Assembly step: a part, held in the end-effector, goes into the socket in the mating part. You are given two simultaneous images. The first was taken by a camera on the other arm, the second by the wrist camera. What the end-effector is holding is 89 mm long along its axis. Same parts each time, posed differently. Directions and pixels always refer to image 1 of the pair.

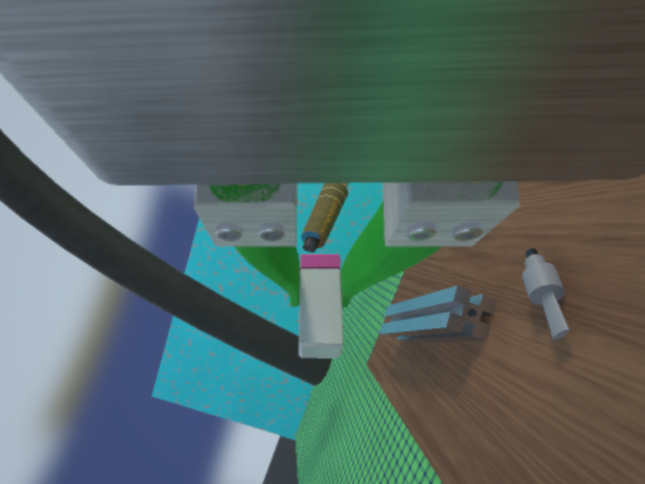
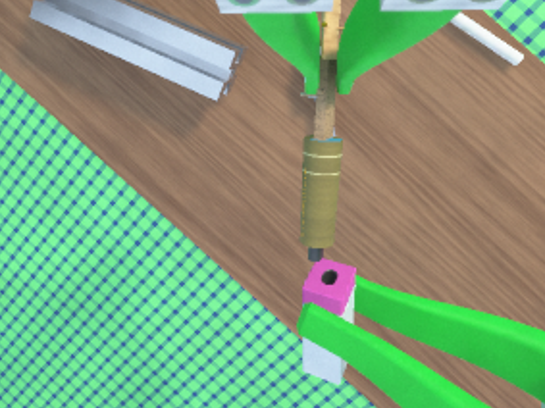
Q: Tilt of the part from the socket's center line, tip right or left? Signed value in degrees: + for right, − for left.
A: -19
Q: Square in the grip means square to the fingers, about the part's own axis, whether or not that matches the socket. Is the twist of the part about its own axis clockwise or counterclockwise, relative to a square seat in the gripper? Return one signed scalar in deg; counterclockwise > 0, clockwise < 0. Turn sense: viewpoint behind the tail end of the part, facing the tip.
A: -22
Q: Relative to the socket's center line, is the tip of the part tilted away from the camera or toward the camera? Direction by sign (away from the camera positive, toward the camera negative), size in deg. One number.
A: -4
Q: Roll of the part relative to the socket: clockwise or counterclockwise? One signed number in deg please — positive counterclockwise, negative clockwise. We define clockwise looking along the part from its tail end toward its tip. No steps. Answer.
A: -2
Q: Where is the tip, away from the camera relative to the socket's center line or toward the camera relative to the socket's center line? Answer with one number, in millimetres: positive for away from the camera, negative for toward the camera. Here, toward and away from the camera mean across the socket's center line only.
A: +3.5
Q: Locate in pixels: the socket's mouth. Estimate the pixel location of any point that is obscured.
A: (319, 263)
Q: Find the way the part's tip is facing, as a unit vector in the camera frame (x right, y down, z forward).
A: [-0.38, 0.81, -0.44]
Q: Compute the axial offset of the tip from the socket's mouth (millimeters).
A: 10.6

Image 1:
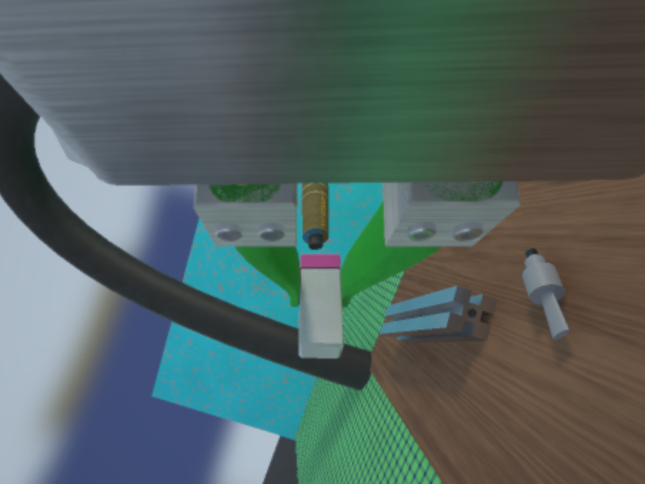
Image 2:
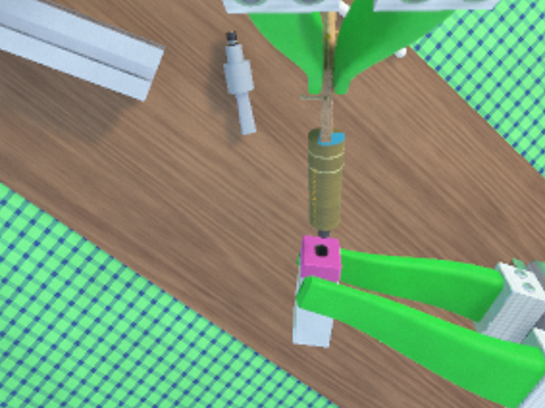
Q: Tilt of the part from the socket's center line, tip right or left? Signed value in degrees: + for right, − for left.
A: 0
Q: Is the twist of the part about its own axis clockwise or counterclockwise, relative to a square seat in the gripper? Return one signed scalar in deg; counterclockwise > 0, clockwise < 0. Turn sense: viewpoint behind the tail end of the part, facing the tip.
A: -6
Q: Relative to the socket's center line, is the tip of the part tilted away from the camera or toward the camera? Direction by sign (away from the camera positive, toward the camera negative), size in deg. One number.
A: -5
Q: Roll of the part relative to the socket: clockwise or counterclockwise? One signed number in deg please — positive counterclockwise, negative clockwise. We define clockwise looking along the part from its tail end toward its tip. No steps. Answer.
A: -6
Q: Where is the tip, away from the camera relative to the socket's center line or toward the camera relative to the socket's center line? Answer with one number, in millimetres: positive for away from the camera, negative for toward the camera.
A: 0.0
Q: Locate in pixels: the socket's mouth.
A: (319, 263)
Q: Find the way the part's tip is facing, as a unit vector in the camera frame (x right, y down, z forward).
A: [-0.05, 0.85, -0.52]
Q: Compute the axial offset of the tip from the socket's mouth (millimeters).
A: 9.3

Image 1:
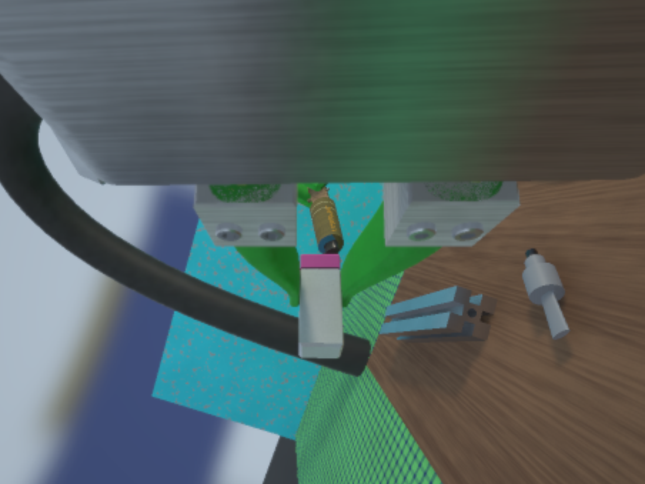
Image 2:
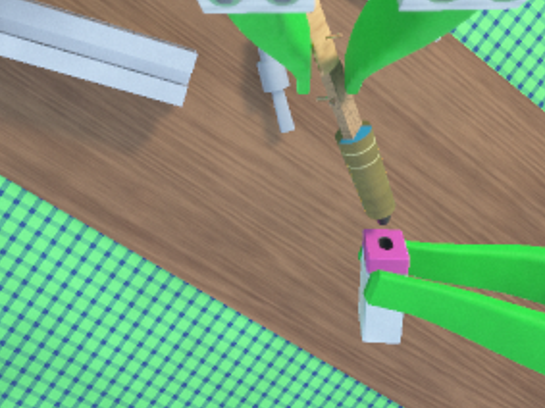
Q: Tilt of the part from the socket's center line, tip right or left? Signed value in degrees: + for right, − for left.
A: +6
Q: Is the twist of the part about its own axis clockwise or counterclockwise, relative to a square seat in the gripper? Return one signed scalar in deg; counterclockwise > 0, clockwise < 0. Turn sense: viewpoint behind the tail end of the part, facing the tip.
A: -27
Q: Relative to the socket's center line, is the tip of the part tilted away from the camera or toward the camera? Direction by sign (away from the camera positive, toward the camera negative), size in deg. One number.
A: -19
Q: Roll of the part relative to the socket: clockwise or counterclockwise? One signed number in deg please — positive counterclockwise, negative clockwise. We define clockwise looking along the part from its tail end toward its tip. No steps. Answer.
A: -27
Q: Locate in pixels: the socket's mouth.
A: (319, 263)
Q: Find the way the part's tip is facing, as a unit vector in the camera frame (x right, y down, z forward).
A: [0.02, 0.70, -0.72]
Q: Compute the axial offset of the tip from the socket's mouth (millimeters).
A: 6.0

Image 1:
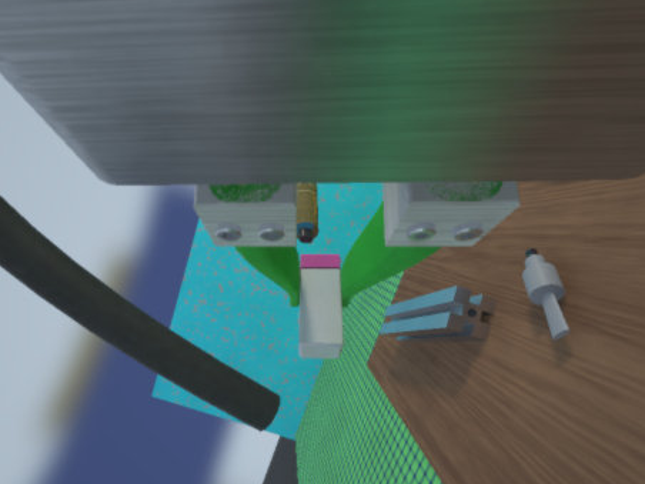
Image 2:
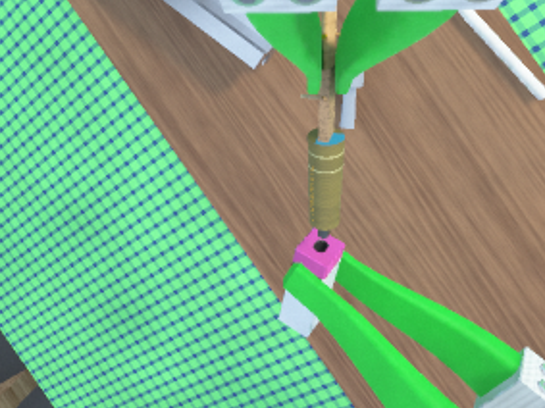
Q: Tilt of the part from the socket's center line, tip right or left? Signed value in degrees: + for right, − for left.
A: +2
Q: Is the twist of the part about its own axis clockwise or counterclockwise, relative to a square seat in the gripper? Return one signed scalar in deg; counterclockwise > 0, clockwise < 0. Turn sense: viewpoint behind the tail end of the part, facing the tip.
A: -15
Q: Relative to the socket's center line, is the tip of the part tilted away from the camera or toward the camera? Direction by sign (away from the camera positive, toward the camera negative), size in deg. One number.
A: -11
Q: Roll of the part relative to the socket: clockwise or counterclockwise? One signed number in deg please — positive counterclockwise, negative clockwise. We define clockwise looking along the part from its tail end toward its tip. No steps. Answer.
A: +13
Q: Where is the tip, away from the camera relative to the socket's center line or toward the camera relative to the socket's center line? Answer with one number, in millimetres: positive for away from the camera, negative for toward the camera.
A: -1.6
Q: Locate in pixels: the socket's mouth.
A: (319, 263)
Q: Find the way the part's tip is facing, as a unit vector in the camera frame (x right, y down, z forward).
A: [-0.03, 0.79, -0.61]
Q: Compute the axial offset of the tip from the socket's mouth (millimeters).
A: 11.8

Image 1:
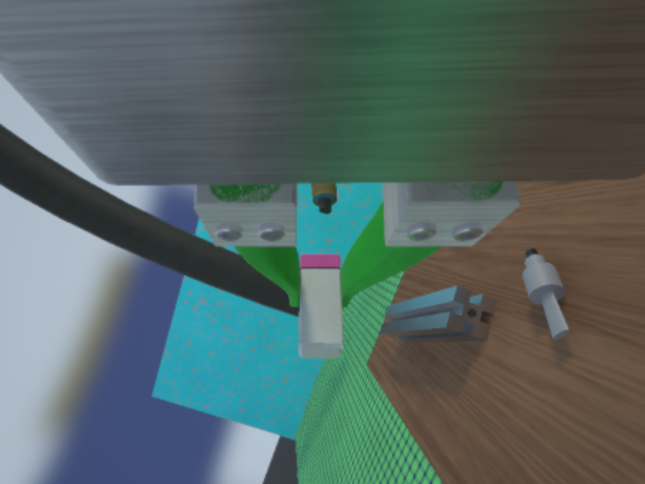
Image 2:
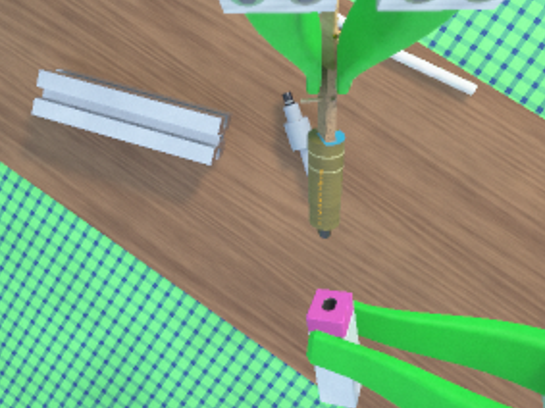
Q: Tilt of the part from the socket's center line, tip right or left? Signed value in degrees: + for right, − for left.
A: +3
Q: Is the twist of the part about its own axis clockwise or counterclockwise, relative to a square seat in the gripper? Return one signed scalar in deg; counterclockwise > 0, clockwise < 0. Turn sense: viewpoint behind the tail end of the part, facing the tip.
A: +16
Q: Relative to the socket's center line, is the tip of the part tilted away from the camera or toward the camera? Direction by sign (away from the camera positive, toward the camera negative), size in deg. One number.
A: +10
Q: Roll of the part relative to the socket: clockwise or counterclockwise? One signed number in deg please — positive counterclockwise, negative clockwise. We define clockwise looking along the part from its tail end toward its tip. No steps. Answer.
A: +32
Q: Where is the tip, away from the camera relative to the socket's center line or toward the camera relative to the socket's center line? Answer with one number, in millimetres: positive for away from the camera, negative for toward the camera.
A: -0.7
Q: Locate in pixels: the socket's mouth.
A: (319, 263)
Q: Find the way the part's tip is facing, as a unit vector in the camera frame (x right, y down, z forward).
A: [0.02, 0.96, -0.29]
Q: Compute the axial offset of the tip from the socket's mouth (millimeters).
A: 29.2
